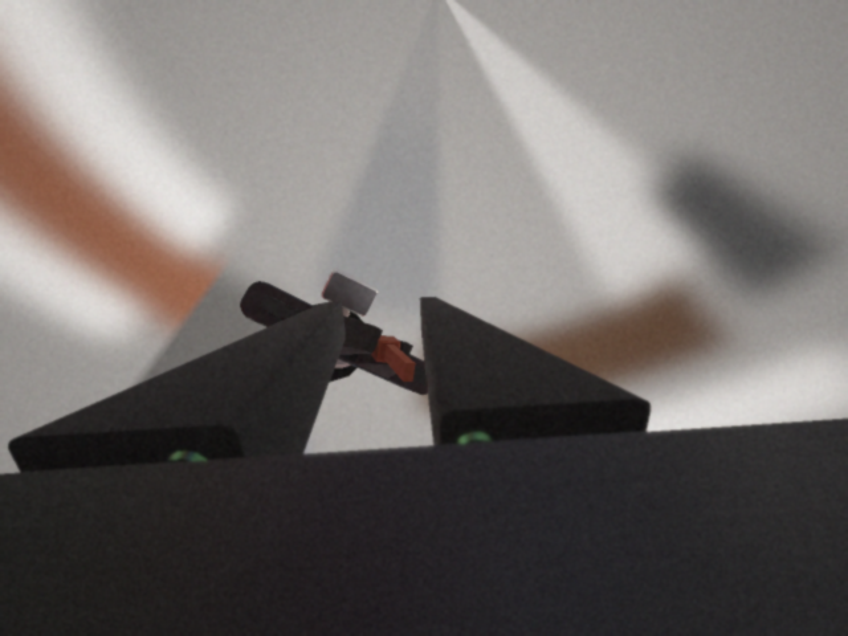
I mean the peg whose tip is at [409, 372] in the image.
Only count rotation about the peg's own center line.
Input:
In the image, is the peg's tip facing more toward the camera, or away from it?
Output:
Toward
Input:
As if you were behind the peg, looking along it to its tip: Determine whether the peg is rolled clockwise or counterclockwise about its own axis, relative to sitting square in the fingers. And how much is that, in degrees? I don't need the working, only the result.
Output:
Clockwise, 22°
